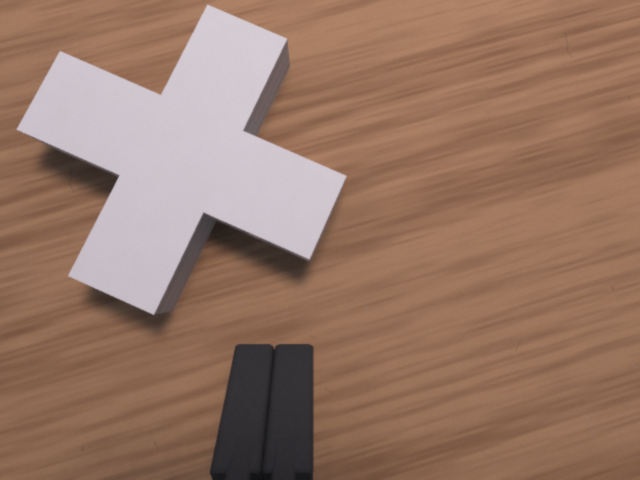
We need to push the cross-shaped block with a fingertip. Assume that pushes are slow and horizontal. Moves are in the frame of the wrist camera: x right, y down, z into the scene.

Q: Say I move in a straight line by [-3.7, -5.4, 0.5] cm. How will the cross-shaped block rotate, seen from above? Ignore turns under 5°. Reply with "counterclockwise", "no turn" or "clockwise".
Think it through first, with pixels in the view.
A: The push goes from [275, 360] to [149, 170].
In the view, it goes mostly up.
The center of mass is at [189, 160].
The push's line passes left of the center of mass.
Pushing up, left of the center of mass, turns it clockwise.
Answer: clockwise

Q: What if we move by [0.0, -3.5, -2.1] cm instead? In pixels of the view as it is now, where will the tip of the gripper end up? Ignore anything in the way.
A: [264, 231]

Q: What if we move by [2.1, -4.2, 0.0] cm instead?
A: [350, 207]
